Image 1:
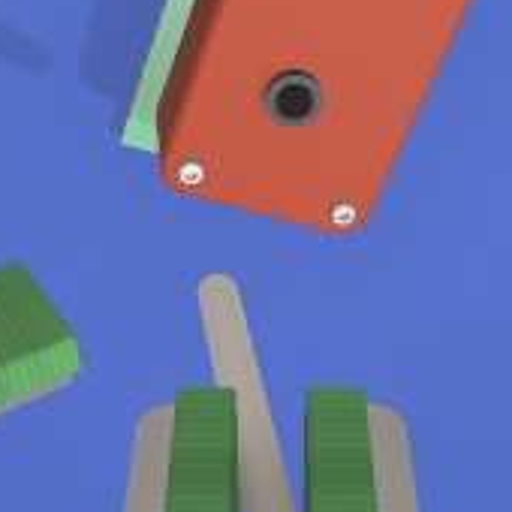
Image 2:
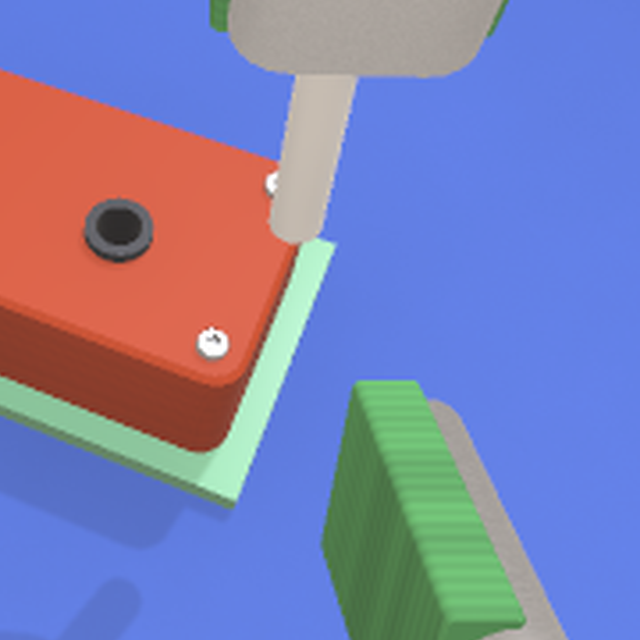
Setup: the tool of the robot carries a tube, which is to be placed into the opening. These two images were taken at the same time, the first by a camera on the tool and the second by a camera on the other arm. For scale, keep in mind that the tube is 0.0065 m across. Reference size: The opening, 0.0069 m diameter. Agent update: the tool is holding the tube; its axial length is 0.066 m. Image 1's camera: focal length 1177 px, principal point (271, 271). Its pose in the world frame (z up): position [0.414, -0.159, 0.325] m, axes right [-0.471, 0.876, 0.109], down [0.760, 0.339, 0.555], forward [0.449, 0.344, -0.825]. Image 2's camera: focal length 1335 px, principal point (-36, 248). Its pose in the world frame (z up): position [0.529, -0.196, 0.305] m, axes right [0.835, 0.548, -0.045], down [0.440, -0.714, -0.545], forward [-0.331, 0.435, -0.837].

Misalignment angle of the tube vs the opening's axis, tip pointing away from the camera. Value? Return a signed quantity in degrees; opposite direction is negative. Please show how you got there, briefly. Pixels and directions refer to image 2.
If it were straight, the tube would be seen about 36° from end-on
It's seen about 38° from end-on
Its tail end leans 38 - 36 = 2° farther from the camera, so its tip points closer to the camera
=> -2
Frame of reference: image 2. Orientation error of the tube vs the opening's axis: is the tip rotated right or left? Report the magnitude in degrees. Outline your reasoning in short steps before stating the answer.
Tip at (295, 223)
20 mm back along its center line: (318, 114)
If it were straight, that would be at (324, 122)
The difference has a component of 7.3 px left
At about 9.17 px/mm, that's 7.3 / 9.17 = 0.8 mm
Its tail end leans asin(0.8 / 20) = 2° that way, so its tip points right
=> 2° right
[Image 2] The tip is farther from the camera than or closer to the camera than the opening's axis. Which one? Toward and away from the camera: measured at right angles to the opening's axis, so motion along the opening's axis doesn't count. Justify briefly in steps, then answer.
Image 2: tip at (295, 223), opening at (119, 226)
Image 1: tip at (217, 290), opening at (294, 101)
Let g be the gap along the axis, d the offset away from image 2's camera, and s the offset to the right in image 2
s ≈ 23.1 mm
In image 2 it looks 2.4 mm out along the axis: 0.56 g + 0.82 d - 0.09 s = 2.4
In image 1 it looks -20.8 mm across the axis (right is positive): 0.91 d - 0.41 s = -20.8
Solving: g = 26.2 mm, d = -12.4 mm
=> closer
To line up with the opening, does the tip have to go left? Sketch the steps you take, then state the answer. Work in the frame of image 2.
Tip at (295, 223), opening at (119, 226)
Gap along the axis ≈ 26.0 mm
Pushed straight in, it lands at (265, 326)
Its miss has a component of 161.9 px right
Scale that way ≈ 7.02 px/mm
Offset = 161.9 / 7.02 = 23.1 mm
=> yes
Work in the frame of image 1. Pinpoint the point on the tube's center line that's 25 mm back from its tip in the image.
(238, 382)
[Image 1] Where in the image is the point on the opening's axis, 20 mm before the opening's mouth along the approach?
(310, 156)
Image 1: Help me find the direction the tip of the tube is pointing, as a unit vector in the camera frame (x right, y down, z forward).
[-0.17, -0.52, 0.84]
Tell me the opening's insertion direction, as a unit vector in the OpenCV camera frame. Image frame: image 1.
[-0.11, -0.55, 0.82]
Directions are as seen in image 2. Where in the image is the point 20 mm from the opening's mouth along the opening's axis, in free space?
(126, 144)
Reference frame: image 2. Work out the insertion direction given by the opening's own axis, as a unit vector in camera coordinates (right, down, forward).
[0.04, 0.54, 0.84]
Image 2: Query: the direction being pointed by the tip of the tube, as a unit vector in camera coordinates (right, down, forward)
[0.07, 0.59, 0.80]
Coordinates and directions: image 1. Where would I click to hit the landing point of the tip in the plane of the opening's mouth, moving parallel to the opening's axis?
(207, 209)
